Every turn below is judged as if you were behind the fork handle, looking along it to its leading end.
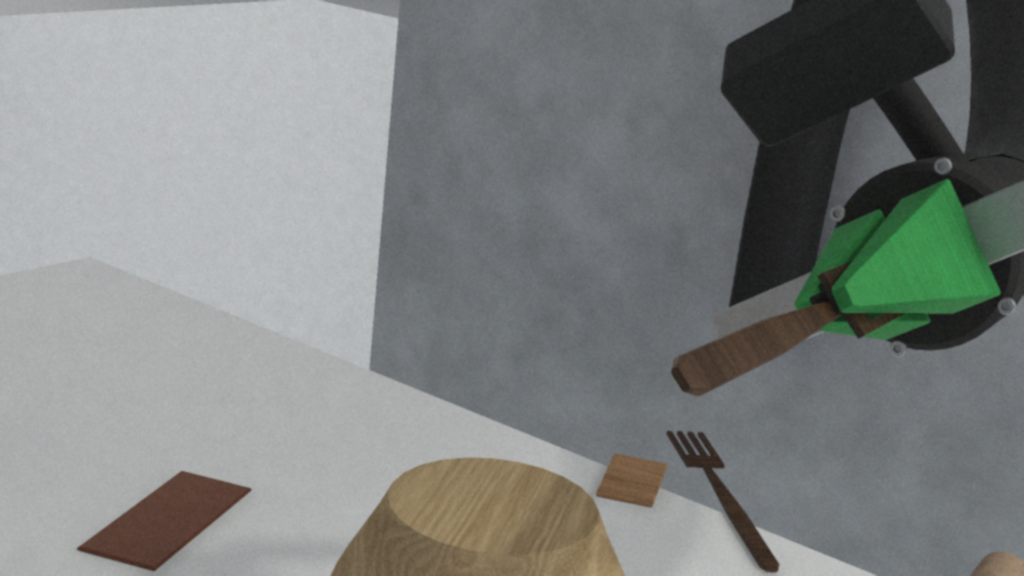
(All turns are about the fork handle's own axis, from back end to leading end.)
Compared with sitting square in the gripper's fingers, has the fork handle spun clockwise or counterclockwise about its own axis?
clockwise

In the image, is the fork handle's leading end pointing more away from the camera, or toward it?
toward

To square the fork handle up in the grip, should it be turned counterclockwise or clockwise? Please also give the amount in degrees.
counterclockwise, 10°
